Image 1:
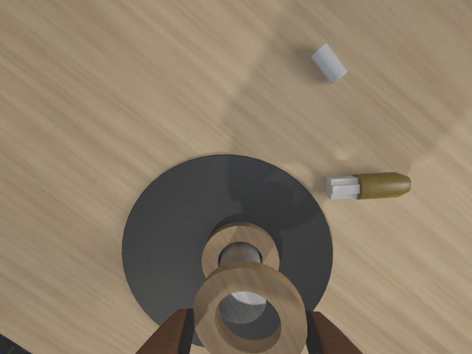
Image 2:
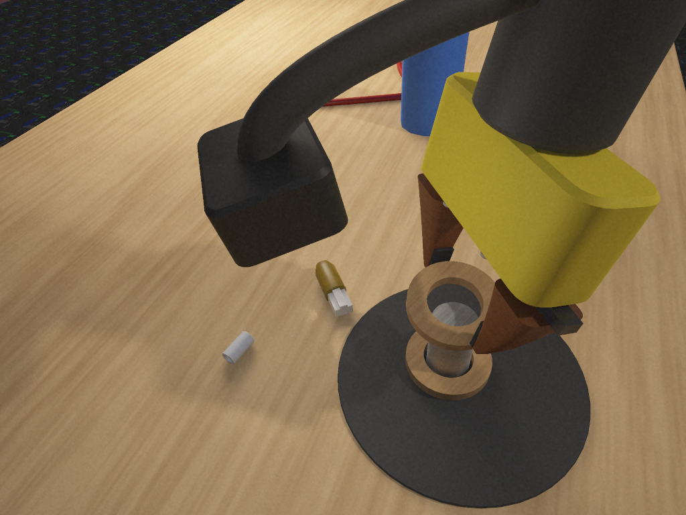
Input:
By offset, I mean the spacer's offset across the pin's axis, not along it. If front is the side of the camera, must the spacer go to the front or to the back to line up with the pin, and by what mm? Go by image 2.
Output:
To the front, 3.2 mm.
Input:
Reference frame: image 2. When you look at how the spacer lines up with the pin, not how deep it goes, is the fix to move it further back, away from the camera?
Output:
No
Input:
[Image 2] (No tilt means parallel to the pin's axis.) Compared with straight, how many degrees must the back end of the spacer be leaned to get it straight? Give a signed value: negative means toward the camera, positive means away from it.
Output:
+10°
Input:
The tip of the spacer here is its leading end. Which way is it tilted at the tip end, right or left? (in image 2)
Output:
left
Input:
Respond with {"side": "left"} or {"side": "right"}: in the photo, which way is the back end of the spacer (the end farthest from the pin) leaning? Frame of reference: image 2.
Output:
{"side": "right"}
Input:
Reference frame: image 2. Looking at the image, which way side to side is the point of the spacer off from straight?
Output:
Left
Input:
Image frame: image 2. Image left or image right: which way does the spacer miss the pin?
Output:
Image left
